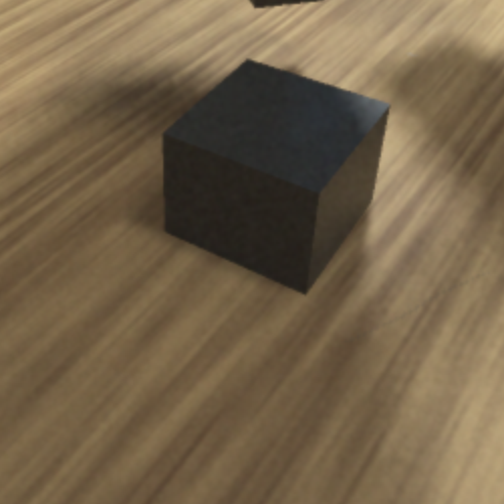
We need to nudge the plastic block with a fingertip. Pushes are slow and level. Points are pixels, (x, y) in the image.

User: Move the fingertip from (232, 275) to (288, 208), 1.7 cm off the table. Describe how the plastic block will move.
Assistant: It slides, and turns counterclockwise by about 25° (seen from above).
